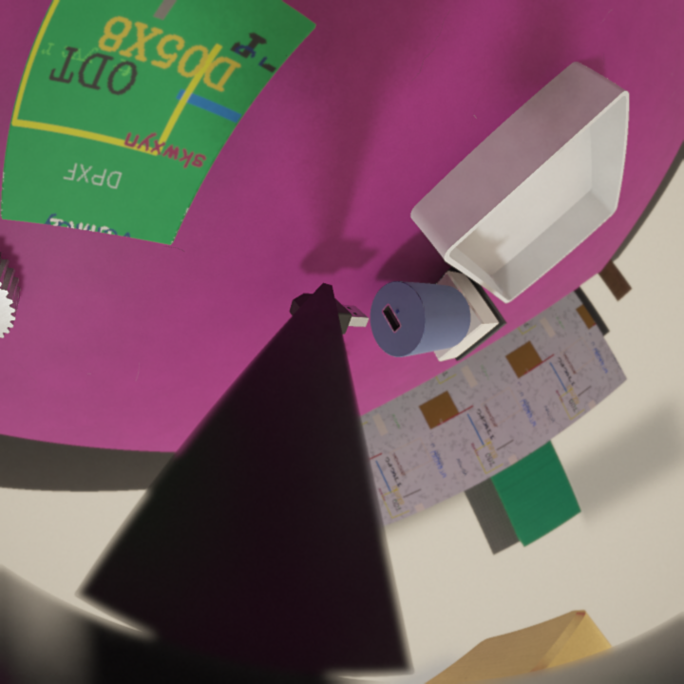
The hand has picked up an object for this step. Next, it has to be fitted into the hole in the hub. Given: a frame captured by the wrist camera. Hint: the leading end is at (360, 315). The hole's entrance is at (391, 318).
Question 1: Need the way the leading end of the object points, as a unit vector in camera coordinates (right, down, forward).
[0.82, 0.00, 0.58]

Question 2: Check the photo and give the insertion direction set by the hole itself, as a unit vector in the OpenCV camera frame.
[0.80, -0.09, 0.60]

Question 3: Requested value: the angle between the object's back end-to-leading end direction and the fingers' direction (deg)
57°

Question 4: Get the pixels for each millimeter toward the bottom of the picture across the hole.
2.1

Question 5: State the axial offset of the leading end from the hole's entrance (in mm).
16.5 mm

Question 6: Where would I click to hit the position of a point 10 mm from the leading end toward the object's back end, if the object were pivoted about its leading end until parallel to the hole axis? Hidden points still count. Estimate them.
(343, 316)

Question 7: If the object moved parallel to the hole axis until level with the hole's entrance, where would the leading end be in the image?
(385, 314)

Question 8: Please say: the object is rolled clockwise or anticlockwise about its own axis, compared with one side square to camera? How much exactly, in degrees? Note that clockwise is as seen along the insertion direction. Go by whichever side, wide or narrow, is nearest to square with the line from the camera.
clockwise, 27°

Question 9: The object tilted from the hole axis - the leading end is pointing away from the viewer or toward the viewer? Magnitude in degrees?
toward, 2°

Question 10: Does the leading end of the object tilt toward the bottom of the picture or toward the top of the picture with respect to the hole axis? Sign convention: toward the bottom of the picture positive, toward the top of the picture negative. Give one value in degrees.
5

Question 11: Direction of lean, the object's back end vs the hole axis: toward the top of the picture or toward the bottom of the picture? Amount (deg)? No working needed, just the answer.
up, 5°

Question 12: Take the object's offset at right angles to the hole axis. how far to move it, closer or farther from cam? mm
closer, 3.7 mm

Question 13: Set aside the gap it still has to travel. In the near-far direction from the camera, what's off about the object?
It's too far from the camera.

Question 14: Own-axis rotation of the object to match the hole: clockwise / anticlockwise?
clockwise

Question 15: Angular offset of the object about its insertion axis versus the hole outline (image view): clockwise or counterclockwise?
counterclockwise

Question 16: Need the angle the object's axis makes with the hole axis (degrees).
6°
